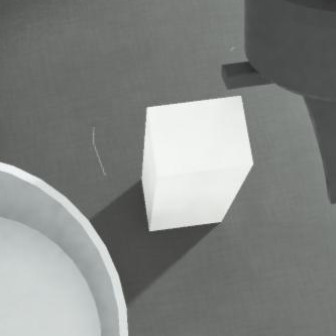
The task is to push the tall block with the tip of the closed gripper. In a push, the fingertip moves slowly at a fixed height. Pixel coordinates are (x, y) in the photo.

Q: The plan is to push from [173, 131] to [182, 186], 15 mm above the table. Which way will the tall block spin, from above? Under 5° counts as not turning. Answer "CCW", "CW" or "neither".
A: neither

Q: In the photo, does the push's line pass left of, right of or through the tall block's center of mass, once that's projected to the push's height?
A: Through it

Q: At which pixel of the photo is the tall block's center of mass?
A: [189, 172]
